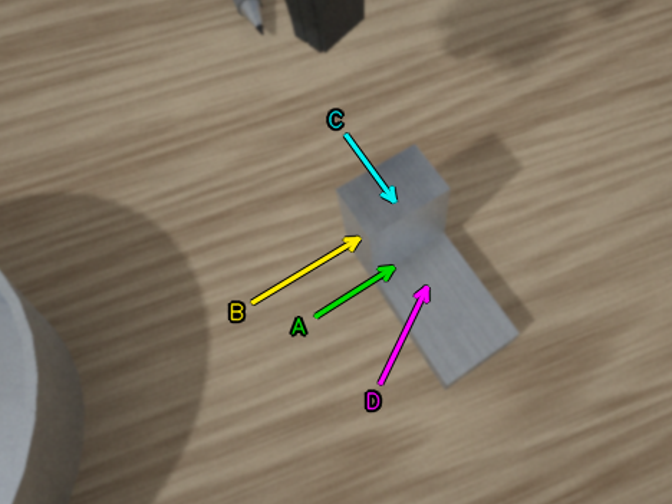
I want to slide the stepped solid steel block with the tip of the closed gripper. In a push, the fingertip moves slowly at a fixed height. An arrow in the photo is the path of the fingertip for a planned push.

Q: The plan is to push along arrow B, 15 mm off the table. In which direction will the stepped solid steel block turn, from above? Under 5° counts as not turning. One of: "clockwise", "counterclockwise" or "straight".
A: clockwise
